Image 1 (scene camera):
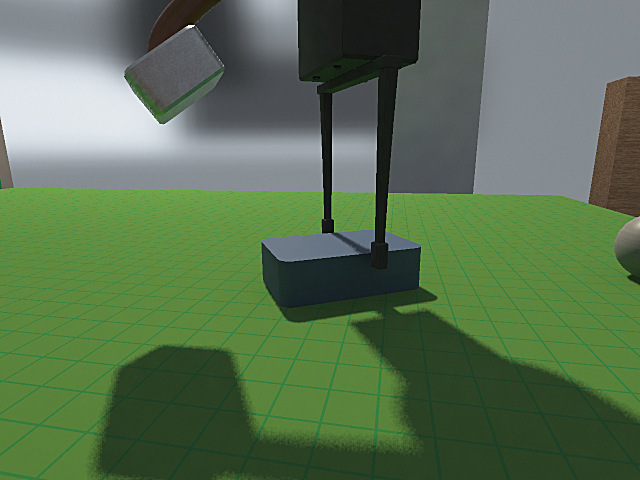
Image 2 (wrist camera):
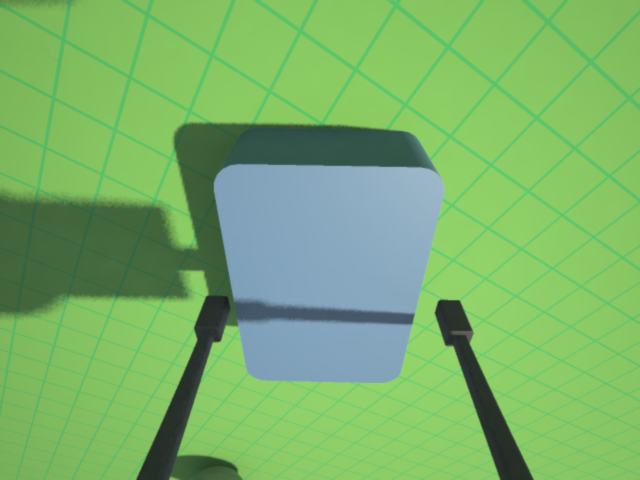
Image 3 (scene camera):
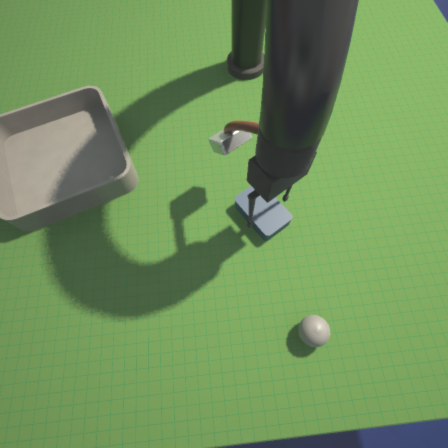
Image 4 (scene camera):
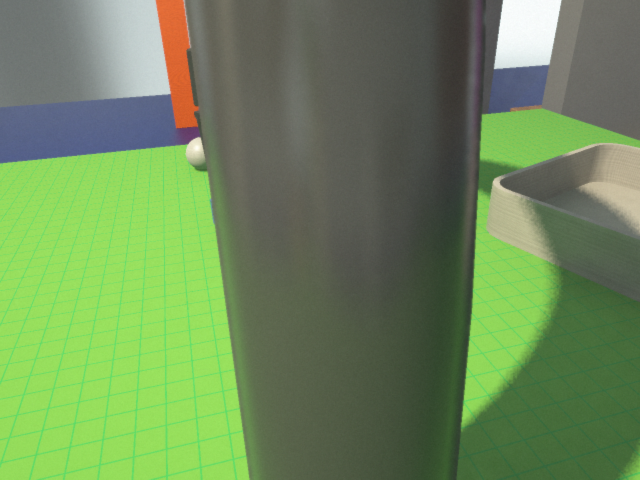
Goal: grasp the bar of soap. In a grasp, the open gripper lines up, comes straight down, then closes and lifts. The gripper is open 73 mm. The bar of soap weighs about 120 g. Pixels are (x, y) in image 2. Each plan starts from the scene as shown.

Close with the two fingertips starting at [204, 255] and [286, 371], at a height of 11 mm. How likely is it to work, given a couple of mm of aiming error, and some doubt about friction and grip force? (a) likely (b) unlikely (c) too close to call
b

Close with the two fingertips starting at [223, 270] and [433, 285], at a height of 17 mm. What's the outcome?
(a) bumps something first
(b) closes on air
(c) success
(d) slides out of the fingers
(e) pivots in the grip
c

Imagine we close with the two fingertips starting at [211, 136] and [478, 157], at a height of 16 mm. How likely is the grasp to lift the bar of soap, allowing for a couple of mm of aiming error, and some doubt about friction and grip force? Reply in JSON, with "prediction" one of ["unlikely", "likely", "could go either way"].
{"prediction": "unlikely"}

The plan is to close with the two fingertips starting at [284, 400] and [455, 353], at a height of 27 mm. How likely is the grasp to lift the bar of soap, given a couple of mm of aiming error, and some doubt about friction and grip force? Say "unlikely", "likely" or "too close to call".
unlikely

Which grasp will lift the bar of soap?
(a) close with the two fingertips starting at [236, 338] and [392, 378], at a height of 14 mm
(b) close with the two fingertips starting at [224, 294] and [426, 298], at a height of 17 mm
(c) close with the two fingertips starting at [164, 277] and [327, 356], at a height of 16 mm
(b)

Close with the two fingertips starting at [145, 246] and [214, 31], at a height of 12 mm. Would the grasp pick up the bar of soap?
No
